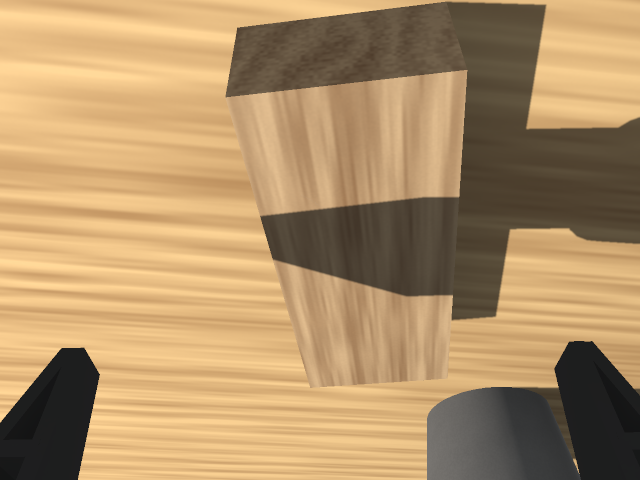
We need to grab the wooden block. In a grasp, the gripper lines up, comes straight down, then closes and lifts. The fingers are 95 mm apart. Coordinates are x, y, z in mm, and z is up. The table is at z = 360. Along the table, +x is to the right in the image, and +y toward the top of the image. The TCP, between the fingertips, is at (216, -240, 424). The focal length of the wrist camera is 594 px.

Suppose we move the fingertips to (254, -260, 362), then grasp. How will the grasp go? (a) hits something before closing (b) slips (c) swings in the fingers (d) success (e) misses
a

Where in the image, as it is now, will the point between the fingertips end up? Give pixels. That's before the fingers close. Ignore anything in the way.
(451, 209)

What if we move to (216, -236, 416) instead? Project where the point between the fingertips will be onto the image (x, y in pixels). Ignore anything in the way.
(325, 314)
